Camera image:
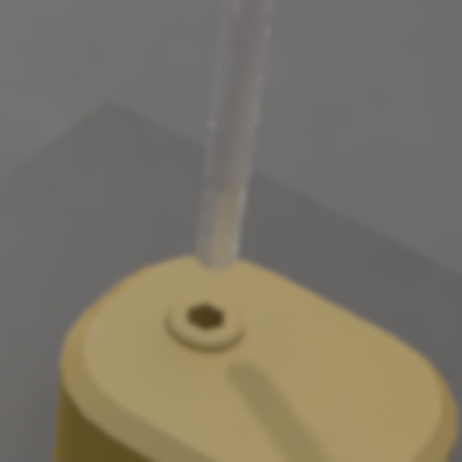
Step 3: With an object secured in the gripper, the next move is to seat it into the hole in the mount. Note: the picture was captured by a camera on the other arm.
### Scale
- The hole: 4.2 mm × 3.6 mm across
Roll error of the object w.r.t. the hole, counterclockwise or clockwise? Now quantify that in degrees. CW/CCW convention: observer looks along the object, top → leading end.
Hard to tell from this view: probably between 28 degrees clockwise and 3 degrees counterclockwise. A closer look or another angle would help.
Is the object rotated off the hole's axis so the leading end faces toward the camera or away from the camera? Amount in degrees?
2 degrees away
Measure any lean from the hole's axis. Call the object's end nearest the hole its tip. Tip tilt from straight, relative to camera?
2° away from the camera.
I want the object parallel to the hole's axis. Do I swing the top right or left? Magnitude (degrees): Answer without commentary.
1 degree right
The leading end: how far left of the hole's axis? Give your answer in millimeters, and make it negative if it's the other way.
0
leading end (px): [215, 260]
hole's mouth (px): [205, 316]
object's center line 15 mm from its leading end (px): [231, 135]
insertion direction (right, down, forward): [-0.08, 0.69, 0.72]
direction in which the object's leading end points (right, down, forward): [-0.05, 0.66, 0.75]
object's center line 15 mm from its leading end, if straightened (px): [236, 131]
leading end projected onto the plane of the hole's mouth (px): [206, 316]
